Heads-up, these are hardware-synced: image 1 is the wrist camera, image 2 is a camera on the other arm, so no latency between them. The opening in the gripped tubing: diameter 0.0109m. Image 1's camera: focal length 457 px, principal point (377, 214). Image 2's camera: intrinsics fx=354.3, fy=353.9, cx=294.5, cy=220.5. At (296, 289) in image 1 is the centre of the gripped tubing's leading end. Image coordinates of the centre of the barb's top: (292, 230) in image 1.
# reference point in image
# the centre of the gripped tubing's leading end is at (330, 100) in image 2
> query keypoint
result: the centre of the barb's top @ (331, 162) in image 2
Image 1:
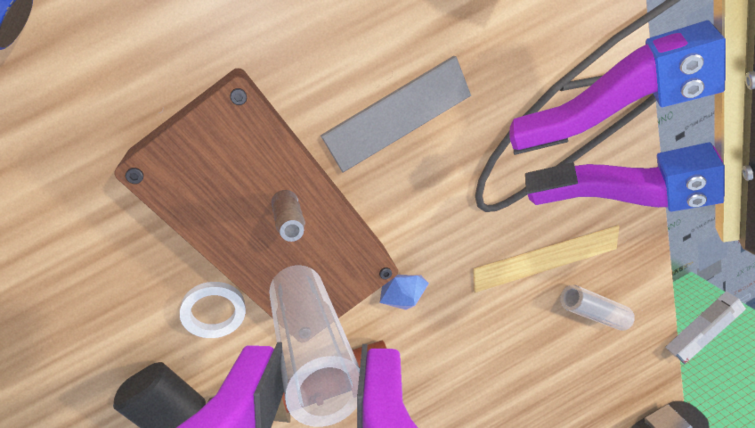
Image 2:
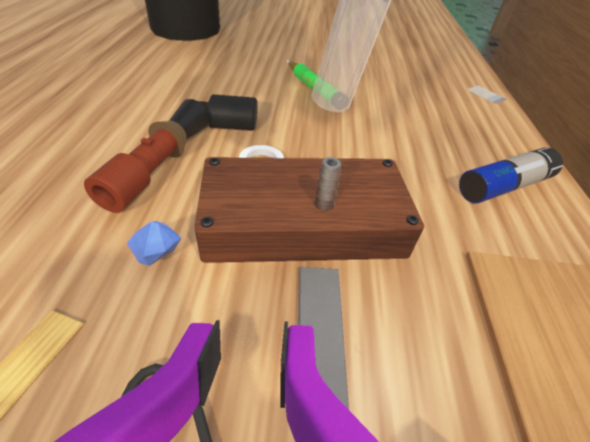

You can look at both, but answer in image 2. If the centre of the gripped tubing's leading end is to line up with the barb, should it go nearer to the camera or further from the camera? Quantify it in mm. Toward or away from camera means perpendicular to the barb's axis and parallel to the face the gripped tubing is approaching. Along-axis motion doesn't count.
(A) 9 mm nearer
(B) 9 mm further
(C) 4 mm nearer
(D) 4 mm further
C
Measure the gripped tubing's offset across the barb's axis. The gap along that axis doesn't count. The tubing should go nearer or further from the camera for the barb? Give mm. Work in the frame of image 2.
Nearer, 4 mm.
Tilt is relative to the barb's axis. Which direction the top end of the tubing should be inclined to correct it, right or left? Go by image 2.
It should be inclined to the left.
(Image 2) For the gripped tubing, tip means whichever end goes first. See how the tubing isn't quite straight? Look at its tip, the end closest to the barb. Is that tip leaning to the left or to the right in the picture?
Left
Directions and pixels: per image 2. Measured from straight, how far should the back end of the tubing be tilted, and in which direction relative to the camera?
4°, away from the camera
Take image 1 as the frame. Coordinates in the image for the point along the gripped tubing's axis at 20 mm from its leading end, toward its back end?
(305, 321)
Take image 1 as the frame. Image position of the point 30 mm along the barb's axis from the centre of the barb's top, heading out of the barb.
(303, 277)
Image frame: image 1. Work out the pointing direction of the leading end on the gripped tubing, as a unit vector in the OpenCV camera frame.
[-0.28, -0.25, 0.93]
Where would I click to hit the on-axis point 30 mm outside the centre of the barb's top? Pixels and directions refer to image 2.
(343, 99)
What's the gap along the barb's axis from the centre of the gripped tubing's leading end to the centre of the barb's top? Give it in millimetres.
27 mm
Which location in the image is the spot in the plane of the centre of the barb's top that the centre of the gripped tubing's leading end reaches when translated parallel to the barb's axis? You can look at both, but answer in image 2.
(322, 155)
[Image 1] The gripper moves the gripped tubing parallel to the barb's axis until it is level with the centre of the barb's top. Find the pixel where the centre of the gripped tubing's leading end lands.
(287, 246)
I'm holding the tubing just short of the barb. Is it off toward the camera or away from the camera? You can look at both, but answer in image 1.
It's off away from the camera.
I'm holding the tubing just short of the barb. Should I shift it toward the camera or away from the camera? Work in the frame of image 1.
I should shift it toward the camera.
